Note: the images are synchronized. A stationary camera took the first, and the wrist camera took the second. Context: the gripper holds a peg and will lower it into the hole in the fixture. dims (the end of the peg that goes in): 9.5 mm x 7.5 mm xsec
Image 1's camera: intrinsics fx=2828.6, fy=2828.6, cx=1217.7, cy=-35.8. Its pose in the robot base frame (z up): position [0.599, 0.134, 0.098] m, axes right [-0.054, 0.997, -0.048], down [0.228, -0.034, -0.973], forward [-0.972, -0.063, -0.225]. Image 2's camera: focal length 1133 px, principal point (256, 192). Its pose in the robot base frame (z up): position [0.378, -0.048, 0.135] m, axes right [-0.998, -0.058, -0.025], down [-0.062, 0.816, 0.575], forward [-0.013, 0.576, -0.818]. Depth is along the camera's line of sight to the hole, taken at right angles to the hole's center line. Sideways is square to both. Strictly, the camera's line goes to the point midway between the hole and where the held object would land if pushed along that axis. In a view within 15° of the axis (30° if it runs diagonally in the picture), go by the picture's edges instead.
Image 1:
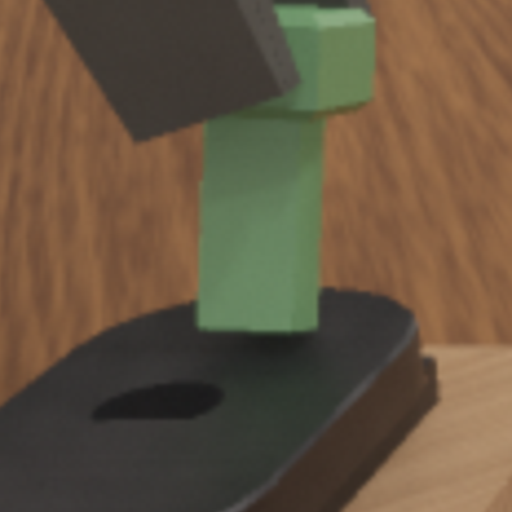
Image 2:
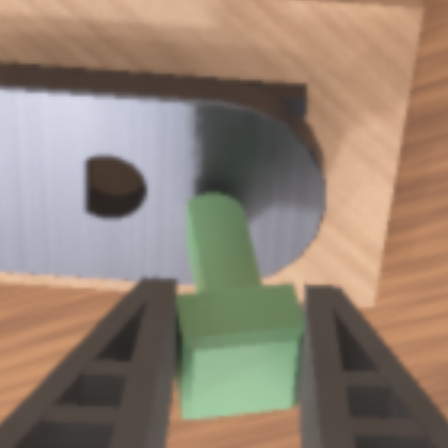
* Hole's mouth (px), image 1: (158, 405)
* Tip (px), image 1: (257, 327)
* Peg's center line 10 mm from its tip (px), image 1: (261, 207)
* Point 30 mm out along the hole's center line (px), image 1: (106, 36)
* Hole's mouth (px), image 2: (107, 187)
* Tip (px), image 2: (208, 221)
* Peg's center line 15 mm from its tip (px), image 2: (227, 305)
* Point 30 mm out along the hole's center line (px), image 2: (70, 351)
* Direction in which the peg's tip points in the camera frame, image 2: [-0.18, -0.64, 0.75]
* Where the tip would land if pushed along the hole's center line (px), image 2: (208, 213)
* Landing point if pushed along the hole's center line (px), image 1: (259, 345)

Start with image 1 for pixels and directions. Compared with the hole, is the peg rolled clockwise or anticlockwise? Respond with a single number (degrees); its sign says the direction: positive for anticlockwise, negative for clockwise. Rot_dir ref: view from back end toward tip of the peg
2

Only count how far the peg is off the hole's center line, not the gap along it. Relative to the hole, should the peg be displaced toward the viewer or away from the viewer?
Toward the viewer

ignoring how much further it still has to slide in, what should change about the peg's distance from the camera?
make it closer

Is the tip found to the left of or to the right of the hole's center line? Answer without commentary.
Right

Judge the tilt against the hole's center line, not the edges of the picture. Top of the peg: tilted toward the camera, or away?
Away

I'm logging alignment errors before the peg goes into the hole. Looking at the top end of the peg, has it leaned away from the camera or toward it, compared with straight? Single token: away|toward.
away

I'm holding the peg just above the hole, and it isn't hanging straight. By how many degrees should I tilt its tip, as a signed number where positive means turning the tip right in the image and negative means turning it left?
9°

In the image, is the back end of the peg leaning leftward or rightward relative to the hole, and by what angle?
Rightward, 9°

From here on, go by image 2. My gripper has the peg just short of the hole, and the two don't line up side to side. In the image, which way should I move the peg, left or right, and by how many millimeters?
Left, 13 mm

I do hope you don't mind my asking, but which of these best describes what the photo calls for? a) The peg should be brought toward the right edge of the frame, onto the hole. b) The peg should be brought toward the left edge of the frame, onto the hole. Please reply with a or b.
b
